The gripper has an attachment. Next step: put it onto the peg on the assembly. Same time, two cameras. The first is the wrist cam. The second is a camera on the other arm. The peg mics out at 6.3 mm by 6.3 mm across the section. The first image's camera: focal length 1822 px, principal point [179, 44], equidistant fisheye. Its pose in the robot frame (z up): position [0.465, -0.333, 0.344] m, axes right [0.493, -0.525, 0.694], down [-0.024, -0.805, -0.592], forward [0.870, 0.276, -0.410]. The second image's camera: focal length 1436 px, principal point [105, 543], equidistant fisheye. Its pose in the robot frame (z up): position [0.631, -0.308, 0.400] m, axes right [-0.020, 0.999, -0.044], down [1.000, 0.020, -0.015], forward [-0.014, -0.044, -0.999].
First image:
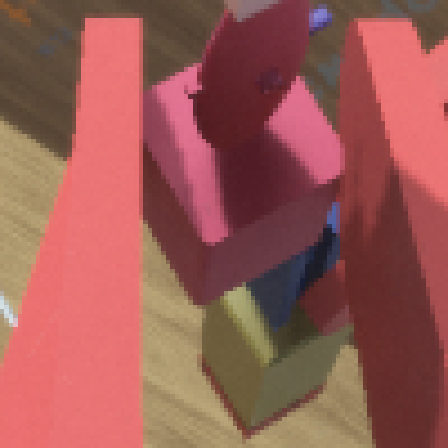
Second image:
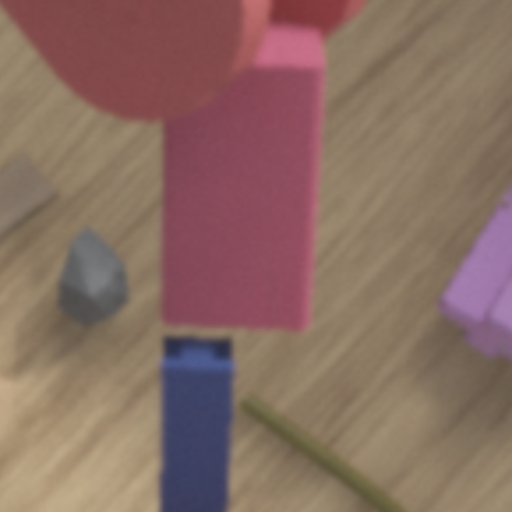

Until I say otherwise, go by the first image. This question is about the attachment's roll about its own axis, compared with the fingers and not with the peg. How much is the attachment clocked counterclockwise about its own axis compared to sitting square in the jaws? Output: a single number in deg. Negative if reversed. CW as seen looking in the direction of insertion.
29
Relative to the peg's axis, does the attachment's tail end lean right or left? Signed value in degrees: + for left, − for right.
-2
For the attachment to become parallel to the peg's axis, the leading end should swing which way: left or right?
right
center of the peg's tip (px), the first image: [304, 213]
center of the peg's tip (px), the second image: [197, 352]
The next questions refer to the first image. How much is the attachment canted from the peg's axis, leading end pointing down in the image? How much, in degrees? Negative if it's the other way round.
1
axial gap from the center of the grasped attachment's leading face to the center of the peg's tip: 2.4 mm
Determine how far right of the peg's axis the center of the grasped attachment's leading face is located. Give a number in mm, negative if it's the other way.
-7.3
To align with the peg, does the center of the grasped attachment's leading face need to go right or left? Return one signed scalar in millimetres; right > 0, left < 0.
7.3
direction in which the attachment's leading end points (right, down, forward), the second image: [0.01, 0.81, 0.59]
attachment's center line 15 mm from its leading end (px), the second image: [240, 141]
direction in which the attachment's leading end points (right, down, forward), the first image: [-0.02, 0.34, 0.94]
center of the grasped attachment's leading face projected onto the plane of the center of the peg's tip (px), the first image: [222, 219]
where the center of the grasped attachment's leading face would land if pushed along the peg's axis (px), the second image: [234, 321]
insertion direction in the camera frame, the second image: [0.01, 0.83, 0.56]
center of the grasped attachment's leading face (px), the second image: [235, 297]
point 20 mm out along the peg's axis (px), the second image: [202, 133]
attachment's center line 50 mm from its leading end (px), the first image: [261, 14]
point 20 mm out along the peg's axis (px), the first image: [319, 155]
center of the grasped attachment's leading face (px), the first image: [223, 213]
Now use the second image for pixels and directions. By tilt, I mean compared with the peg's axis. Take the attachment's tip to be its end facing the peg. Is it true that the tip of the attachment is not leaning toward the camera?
Yes
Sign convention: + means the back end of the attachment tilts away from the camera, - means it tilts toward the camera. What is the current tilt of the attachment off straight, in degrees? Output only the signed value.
-2
